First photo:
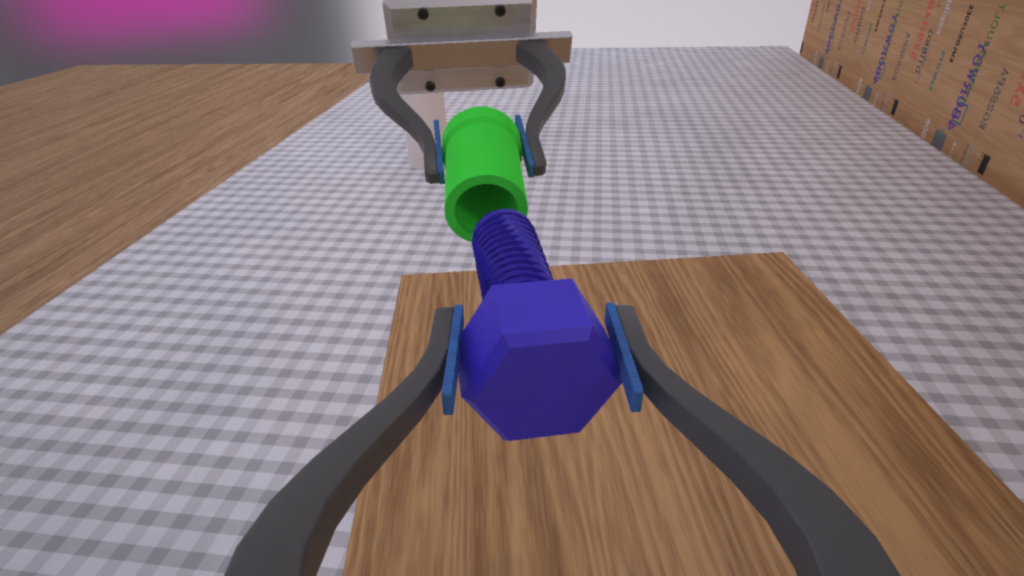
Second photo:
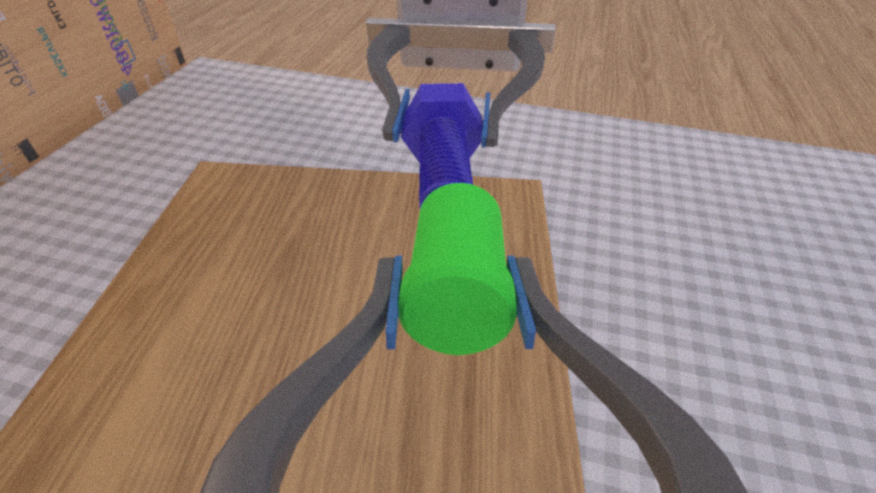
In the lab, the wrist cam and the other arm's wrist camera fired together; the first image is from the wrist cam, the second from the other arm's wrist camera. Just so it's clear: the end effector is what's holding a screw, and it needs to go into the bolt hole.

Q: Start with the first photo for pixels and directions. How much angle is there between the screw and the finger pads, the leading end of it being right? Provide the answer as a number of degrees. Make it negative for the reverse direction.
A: -8
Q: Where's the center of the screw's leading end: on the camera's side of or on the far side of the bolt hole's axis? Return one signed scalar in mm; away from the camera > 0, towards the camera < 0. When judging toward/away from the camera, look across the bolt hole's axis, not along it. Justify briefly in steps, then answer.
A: The first photo: leading end at (503, 236), bolt hole at (486, 211)
The second photo: leading end at (447, 206), bolt hole at (460, 219)
Let g be the gap along the axis, d the offset away from the first photo's camera, and s the offset to the right in the first photo
s ≈ 4.5 mm
In the first photo it looks 7.9 mm out along the axis: 0.57 g + 0.82 d - 0.02 s = 7.9
In the second photo it looks 4.5 mm out along the axis: 0.52 g - 0.85 d + 0.05 s = 4.5
Solving: g = 11.3 mm, d = 1.9 mm
Final answer: 1.9
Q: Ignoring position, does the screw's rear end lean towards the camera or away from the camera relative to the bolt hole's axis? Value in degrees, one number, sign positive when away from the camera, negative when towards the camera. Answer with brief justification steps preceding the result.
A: If it were straight, the screw would be seen about 37° from end-on
It's seen about 31° from end-on
Its rear end leans 37 - 31 = 6° towards the camera, so its leading end points away from the camera
Final answer: -6
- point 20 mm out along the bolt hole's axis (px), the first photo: (489, 250)
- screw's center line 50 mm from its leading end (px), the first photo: (532, 341)
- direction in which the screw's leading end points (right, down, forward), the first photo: [-0.15, -0.57, 0.81]
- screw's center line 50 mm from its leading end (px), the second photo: (443, 134)
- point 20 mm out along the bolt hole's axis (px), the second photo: (461, 190)
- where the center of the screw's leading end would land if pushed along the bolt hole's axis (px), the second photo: (445, 223)
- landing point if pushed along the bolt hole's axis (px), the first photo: (500, 215)
